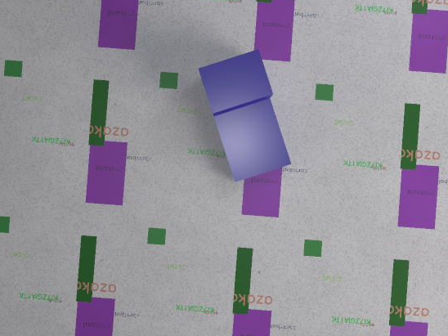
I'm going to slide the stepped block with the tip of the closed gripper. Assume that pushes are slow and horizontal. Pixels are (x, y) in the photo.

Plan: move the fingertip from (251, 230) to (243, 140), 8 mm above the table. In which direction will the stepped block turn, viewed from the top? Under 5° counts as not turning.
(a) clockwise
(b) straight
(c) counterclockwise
b
